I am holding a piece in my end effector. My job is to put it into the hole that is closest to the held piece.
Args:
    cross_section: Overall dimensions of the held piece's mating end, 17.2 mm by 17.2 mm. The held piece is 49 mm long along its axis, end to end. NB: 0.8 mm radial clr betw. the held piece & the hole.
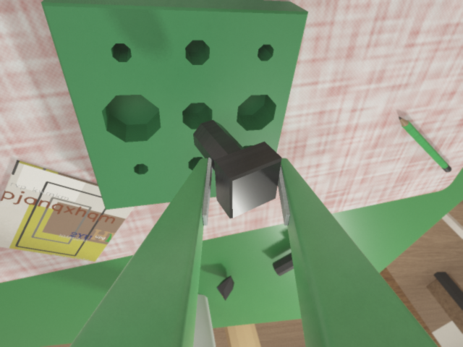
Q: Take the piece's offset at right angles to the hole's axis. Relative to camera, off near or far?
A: Near
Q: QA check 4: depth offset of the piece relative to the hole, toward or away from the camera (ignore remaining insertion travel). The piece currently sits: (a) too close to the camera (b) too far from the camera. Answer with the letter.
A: a
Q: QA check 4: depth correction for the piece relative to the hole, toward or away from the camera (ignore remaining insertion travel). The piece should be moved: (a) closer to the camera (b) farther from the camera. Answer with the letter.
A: b
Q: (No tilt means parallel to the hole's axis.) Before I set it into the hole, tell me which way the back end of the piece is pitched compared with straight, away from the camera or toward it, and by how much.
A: Away from the camera by 4°
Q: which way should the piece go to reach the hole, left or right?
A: left
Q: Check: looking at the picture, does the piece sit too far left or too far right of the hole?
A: Too far right
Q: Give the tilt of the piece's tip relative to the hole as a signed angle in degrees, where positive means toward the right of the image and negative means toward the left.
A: -16°
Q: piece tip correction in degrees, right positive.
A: 16
